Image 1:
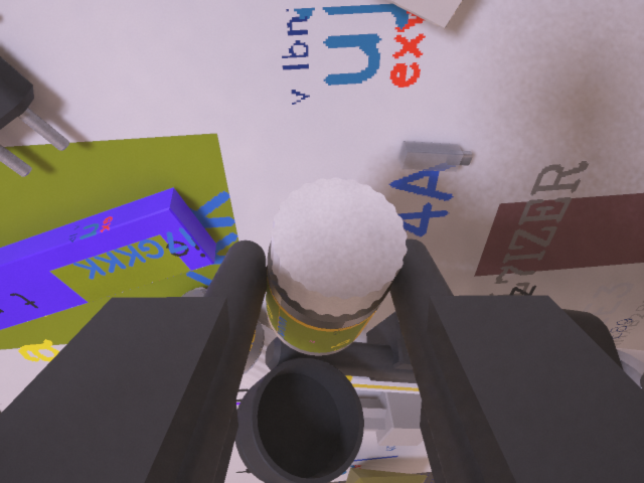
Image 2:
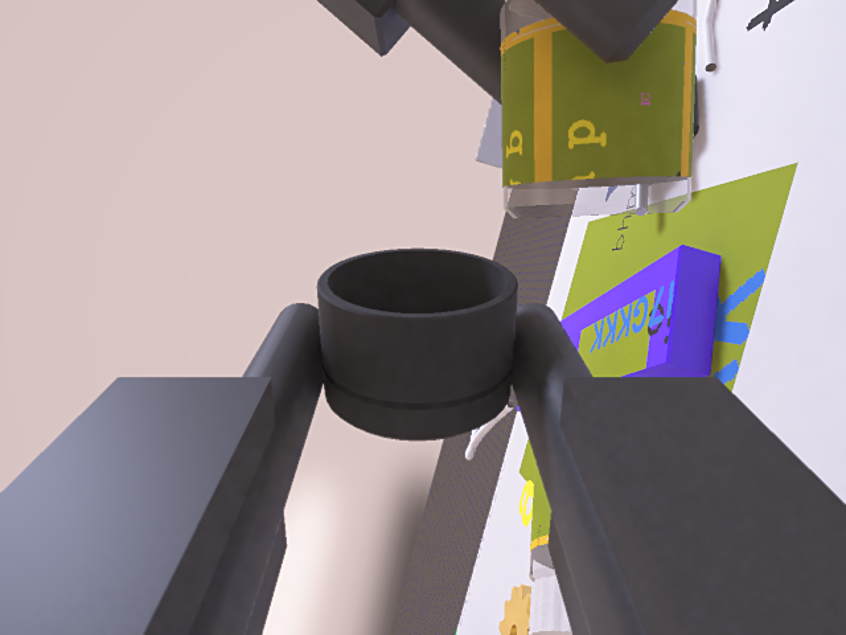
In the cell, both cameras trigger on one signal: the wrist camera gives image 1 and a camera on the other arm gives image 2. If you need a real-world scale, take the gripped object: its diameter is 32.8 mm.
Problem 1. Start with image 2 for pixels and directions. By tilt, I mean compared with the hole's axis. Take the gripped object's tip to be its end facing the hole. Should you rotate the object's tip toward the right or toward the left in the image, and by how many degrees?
Toward the left, 4°

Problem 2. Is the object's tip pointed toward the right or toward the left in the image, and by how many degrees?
Toward the right, 4°

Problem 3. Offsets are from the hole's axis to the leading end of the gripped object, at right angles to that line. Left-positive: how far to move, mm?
31.7 mm

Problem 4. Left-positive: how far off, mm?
-31.7 mm

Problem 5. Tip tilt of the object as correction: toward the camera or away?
As correction, the tip should be tilted 14° away from the camera.

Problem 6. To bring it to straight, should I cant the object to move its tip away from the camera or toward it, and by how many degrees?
Tip away from the camera, 14°

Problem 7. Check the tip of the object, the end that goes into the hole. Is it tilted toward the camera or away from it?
Toward the camera

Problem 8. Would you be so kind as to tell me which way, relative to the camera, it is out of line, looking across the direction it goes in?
Away from the camera

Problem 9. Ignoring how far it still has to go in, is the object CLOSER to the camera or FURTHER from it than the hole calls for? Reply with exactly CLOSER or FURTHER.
FURTHER
